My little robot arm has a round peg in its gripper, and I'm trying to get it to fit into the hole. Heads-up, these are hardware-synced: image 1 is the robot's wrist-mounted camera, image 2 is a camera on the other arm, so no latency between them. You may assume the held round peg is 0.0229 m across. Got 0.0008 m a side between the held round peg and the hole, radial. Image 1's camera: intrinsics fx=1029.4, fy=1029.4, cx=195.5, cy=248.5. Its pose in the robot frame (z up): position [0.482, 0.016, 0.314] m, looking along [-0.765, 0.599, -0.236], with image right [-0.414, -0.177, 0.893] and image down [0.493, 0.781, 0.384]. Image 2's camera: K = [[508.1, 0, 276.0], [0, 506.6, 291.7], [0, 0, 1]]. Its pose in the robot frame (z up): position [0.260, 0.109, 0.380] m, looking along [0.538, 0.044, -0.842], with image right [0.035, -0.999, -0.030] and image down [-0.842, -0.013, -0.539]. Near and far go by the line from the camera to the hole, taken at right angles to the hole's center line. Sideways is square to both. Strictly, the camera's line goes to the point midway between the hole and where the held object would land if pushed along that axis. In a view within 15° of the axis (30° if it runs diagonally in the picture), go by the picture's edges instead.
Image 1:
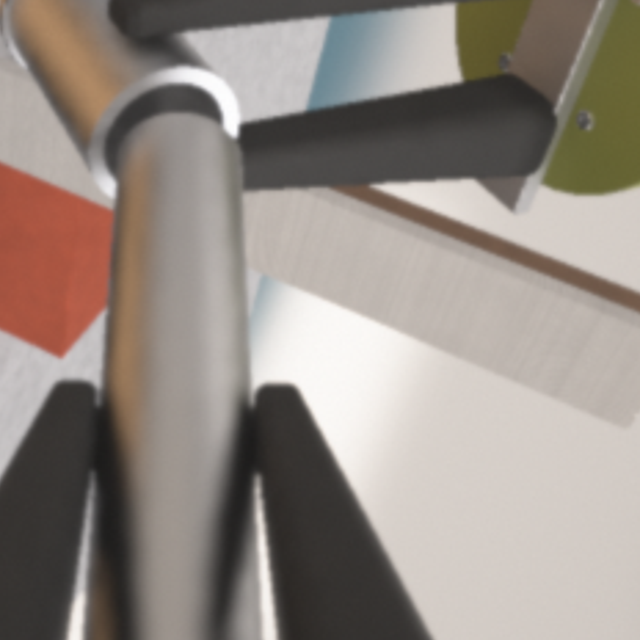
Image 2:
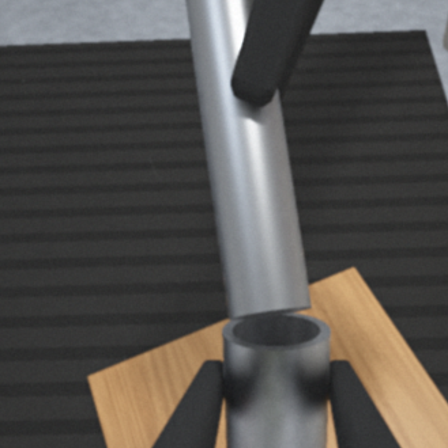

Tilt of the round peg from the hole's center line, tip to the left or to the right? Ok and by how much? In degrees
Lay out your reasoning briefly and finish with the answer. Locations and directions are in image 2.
Tip at (270, 313)
50 mm back along its center line: (245, 140)
If it were straight, that would be at (269, 121)
The difference has a component of 26.9 px to the left
At about 3.78 px/mm, that's 26.9 / 3.78 = 7.1 mm
Its tail end leans asin(7.1 / 50) = 8° that way, so its tip points to the right
Answer: Right, 8°
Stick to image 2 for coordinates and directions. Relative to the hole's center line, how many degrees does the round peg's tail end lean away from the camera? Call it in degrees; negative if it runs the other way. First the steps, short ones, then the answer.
If it were straight, the round peg would be seen about 71° from end-on
It's seen about 94° from end-on
Its tail end leans 94 - 71 = 23° further from the camera, so its tip points nearer to the camera
Answer: 23
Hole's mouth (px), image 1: (165, 139)
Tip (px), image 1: (179, 161)
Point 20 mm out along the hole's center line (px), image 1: (210, 202)
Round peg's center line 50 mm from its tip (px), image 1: (176, 384)
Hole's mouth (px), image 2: (276, 329)
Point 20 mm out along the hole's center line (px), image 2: (276, 259)
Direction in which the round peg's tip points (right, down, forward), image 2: [0.14, 0.98, -0.11]
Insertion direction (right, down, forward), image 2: [0.00, 0.96, 0.29]
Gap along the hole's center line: 4.9 mm
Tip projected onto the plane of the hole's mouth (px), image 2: (270, 330)
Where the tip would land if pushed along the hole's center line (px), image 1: (169, 146)
